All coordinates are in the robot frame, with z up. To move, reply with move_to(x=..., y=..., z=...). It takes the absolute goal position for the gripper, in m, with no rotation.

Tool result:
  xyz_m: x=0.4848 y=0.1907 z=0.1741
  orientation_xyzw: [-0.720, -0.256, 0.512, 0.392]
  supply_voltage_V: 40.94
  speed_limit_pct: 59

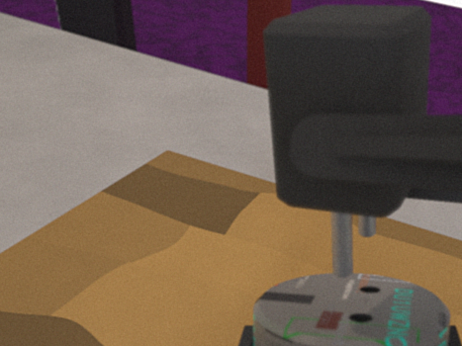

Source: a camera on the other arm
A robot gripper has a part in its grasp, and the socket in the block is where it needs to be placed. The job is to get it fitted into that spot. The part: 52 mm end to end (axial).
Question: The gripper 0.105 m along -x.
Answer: move_to(x=0.3798, y=0.1907, z=0.1741)
